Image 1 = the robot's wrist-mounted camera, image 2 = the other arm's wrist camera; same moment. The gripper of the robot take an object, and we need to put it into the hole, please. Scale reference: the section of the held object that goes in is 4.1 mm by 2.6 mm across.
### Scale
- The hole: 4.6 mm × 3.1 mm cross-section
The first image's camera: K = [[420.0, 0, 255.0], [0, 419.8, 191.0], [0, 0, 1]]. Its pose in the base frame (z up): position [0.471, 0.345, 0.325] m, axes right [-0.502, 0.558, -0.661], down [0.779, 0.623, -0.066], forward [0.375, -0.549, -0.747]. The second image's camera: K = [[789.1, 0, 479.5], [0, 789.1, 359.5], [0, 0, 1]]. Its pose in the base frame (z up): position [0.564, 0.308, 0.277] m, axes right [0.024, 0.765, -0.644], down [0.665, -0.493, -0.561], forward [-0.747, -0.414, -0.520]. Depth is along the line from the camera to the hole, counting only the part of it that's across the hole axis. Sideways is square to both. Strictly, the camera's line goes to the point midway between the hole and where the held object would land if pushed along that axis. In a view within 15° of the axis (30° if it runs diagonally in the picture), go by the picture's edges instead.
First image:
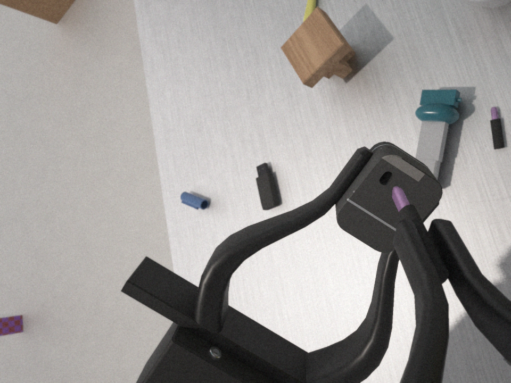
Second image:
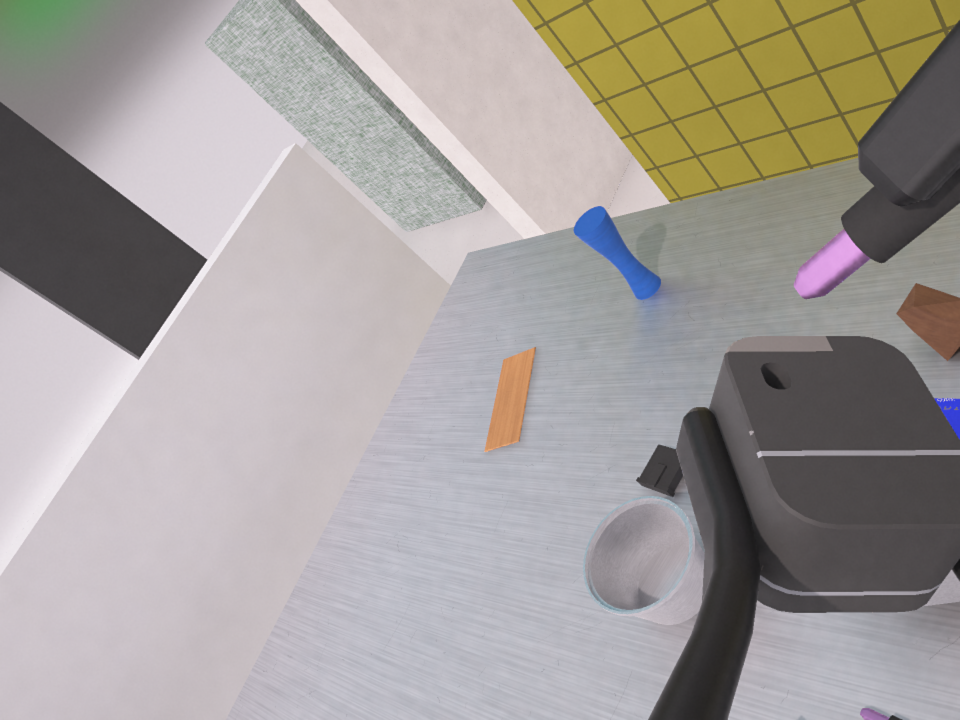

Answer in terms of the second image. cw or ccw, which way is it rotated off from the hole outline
ccw
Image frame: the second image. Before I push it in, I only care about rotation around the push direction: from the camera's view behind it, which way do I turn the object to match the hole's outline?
Clockwise
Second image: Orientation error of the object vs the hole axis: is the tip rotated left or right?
Left
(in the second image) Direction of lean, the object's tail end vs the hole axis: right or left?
Right
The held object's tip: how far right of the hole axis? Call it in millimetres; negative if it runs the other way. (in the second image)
-0.5
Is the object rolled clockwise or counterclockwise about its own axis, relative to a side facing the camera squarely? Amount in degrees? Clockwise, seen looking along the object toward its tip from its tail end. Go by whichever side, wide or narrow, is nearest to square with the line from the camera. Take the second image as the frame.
15.4° clockwise
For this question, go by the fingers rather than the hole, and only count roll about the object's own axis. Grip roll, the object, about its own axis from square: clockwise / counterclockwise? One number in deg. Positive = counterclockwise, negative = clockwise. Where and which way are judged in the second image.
-0.2
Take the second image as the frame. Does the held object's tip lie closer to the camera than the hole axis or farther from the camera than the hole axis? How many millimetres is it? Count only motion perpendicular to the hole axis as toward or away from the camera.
1.1 mm farther
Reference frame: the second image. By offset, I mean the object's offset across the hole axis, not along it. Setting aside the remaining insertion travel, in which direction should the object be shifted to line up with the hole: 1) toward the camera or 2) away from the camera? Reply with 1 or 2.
1
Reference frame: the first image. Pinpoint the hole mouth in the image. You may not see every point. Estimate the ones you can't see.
(386, 178)
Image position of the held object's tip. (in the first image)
(395, 189)
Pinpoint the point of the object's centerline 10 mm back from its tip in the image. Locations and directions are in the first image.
(408, 215)
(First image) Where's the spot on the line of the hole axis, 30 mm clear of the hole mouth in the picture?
(404, 220)
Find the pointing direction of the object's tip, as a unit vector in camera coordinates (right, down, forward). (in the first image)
[-0.09, -0.69, 0.72]
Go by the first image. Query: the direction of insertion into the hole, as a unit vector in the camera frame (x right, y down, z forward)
[0.15, -0.36, 0.92]
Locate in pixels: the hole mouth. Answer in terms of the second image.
(776, 375)
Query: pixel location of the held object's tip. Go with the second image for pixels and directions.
(801, 290)
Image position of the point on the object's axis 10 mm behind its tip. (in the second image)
(871, 231)
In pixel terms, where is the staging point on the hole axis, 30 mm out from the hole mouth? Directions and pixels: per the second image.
(859, 141)
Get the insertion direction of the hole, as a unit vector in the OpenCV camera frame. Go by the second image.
[-0.01, 0.74, 0.67]
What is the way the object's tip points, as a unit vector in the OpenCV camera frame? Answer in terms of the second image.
[-0.39, 0.53, 0.75]
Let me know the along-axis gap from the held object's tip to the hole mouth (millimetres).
11.7
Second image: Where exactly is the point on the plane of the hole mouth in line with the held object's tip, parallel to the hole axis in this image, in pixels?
(773, 368)
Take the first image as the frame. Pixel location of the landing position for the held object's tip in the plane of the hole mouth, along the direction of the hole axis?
(389, 175)
